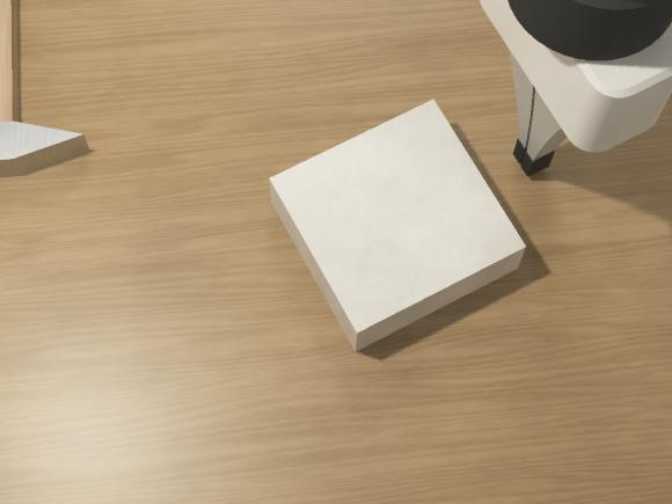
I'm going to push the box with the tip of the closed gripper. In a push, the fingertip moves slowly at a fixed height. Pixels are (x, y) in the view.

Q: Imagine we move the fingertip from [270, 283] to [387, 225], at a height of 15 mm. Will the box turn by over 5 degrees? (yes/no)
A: no
